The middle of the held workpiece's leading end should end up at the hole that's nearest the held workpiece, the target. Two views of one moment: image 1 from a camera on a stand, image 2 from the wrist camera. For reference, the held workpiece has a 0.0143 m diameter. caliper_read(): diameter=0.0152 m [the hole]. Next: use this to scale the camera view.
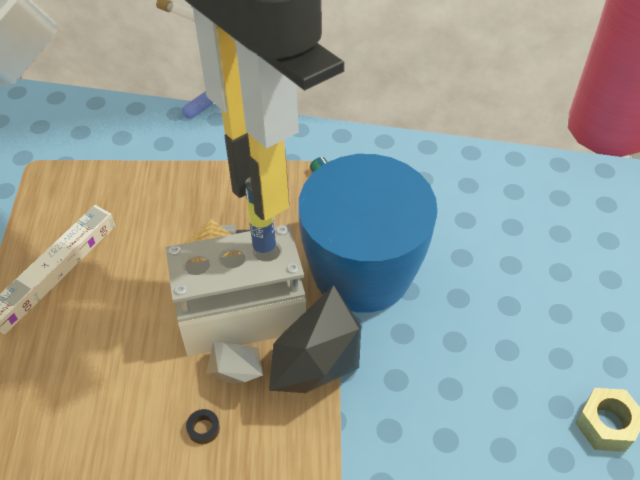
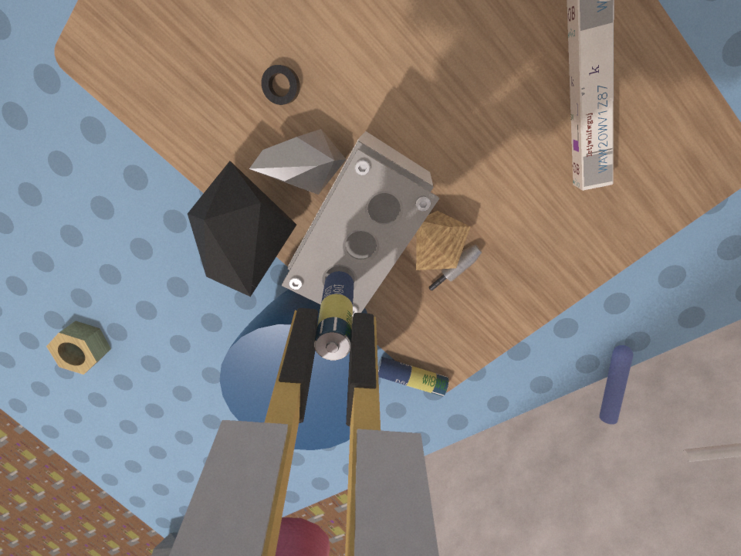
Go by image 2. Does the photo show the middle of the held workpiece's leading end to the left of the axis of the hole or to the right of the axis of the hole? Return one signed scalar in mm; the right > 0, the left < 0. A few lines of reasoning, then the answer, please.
Leading end at (339, 283), hole at (339, 280)
Gap along the axis ≈ 6.7 mm
Pushed straight in, it lands at (340, 277)
Its miss has a component of 0.0 px to the right
Scale that way ≈ 1.99 px/mm
Offset = 0.0 / 1.99 = 0.0 mm
Answer: 0.0
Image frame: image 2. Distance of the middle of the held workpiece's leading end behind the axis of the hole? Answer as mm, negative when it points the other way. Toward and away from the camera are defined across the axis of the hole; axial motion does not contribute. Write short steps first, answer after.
Image 2: leading end at (339, 283), hole at (339, 280)
Image 1: leading end at (264, 244), hole at (267, 250)
Let g be the gap along the axis, d the offset away from image 2's camera, and s the offset to the right in image 2
s ≈ 0.0 mm
In image 2 it looks 1.7 mm out along the axis: 0.48 g + 0.88 d = 1.7
In image 1 it looks 4.0 mm out along the axis: 0.68 g + 0.36 d + 0.64 s = 4.0
Solving: g = 6.8 mm, d = -1.8 mm
Answer: -1.8
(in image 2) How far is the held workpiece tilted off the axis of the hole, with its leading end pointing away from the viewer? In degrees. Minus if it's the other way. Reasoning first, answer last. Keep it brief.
Leading end at (339, 283)
50 mm back along its center line: (332, 346)
If it were straight, that would be at (332, 346)
The difference has a component of 0.0 px toward the viewer
At about 2.09 px/mm, that's 0.0 / 2.09 = 0.0 mm
Its back end leans asin(0.0 / 50) = 0° that way
Answer: 0
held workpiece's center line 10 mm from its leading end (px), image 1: (262, 233)
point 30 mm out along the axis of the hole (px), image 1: (263, 216)
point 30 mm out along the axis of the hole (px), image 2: (336, 312)
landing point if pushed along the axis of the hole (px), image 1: (265, 252)
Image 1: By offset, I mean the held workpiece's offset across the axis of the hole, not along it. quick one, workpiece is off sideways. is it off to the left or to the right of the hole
to the left
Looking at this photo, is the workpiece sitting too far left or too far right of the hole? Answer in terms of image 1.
It's sitting too far left.
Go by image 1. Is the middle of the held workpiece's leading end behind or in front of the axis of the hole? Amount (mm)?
0.8 mm in front
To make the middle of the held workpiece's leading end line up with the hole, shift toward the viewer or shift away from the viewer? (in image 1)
away
